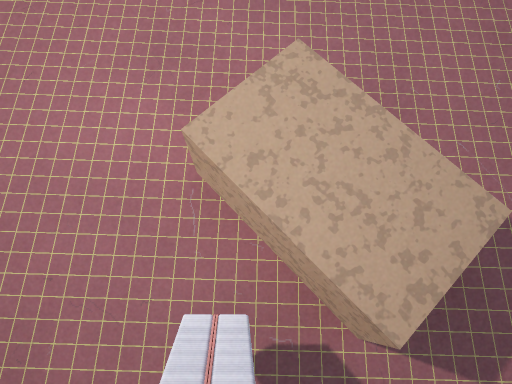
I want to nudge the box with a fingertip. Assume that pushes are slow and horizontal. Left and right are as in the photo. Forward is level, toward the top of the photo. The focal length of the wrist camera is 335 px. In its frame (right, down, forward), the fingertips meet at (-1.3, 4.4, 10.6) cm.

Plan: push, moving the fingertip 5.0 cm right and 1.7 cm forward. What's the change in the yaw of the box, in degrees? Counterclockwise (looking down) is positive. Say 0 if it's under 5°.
23

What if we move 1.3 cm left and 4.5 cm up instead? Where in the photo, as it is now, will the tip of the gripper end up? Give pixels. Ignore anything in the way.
(125, 342)

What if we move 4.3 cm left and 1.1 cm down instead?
(93, 327)

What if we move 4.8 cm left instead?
(62, 329)
